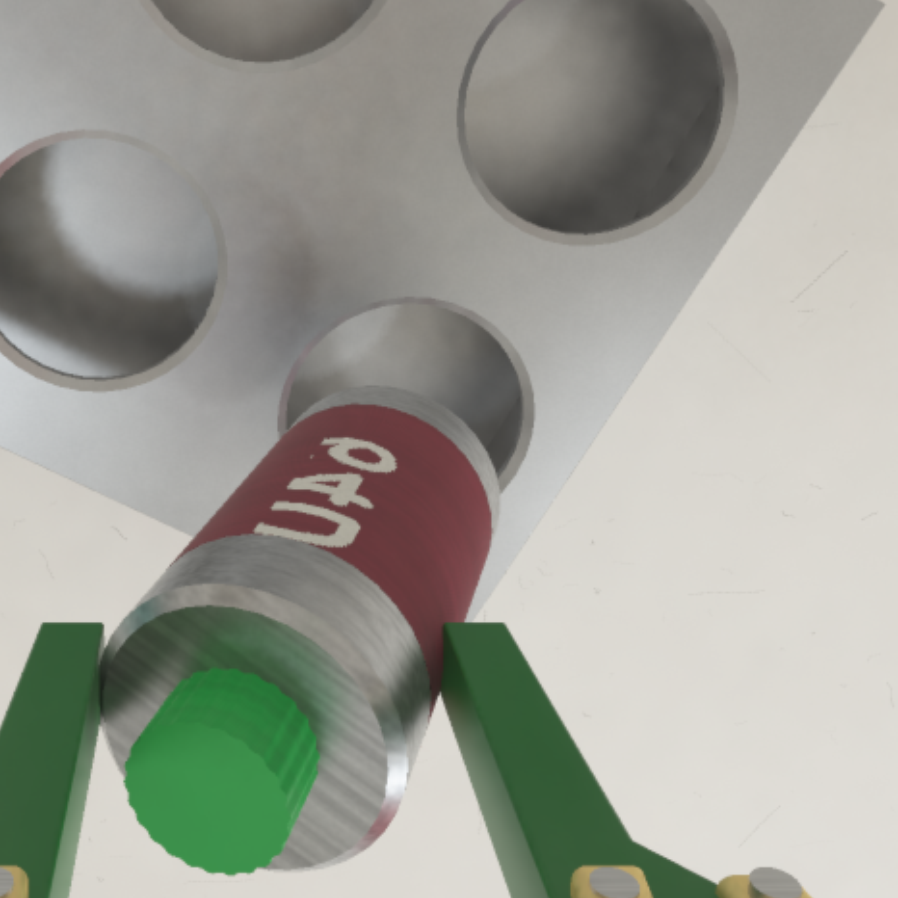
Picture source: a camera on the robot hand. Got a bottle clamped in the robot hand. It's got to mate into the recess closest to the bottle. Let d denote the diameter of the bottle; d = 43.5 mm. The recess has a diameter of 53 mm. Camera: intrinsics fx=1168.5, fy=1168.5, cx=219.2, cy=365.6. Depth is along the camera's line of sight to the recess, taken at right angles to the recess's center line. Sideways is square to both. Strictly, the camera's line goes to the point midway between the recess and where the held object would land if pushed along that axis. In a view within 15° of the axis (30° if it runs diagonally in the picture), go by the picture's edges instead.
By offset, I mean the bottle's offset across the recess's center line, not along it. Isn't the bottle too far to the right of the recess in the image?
No
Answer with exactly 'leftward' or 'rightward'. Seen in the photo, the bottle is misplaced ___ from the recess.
leftward
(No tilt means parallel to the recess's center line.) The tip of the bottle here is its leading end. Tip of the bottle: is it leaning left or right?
Right.
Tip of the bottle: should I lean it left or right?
Left.
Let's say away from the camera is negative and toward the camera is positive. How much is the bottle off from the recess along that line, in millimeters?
+3.4 mm
